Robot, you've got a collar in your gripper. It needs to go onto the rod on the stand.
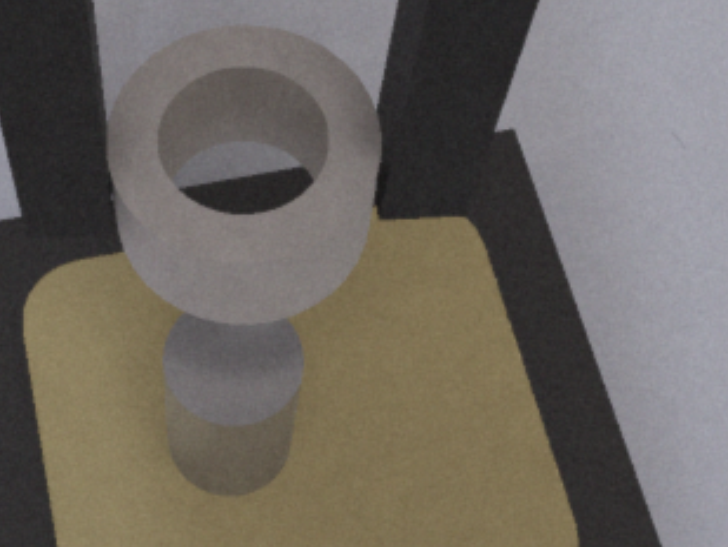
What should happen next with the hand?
Shift the collar 18.5 mm toward the viewer. Then push it straight on.

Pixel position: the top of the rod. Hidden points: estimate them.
[233, 358]

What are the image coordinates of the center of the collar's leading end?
[242, 209]

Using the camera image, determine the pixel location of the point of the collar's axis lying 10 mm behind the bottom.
[242, 174]

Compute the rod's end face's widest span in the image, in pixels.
141

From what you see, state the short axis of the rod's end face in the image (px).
130

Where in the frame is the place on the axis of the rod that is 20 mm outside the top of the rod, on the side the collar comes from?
[236, 299]

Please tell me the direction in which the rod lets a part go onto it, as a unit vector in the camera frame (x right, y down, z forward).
[0.03, 0.46, 0.89]

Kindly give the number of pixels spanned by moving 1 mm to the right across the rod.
7.2

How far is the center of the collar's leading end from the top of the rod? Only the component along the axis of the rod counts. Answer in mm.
9.6 mm

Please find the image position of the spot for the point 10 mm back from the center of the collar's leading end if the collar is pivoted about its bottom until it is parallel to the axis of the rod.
[244, 174]

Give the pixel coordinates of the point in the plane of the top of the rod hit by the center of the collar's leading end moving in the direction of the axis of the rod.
[241, 240]
